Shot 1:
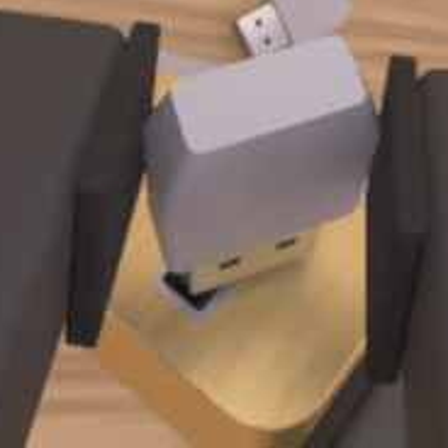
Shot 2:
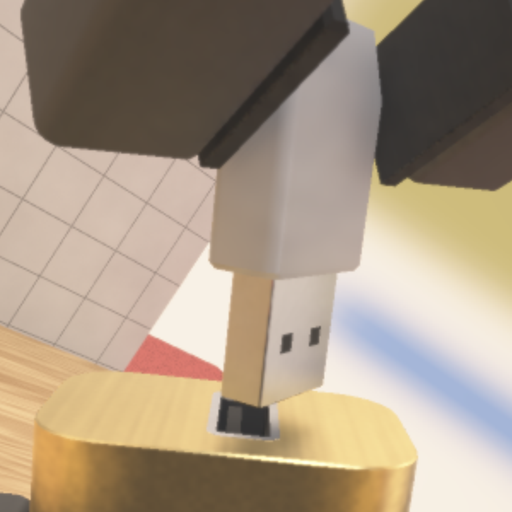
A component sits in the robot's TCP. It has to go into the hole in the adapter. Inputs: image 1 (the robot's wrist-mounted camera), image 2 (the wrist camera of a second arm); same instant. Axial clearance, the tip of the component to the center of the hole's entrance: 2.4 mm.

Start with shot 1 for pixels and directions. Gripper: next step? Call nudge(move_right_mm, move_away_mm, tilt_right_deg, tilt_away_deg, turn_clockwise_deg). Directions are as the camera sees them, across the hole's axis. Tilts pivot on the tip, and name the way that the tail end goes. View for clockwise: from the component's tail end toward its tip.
nudge(-2.4, 1.2, 0, 0, -33)
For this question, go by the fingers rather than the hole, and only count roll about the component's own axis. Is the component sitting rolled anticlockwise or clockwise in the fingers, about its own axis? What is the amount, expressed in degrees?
Anticlockwise, 26°
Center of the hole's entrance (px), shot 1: [223, 243]
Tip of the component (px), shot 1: [247, 250]
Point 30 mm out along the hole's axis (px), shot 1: [234, 111]
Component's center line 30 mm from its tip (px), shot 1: [265, 116]
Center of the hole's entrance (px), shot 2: [244, 414]
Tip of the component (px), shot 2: [274, 392]
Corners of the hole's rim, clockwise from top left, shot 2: [221, 393], [268, 398], [270, 438], [215, 432]
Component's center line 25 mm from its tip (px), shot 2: [304, 125]
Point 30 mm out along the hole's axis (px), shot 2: [278, 92]
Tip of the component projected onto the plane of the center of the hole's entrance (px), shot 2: [271, 416]
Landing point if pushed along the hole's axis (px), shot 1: [246, 258]
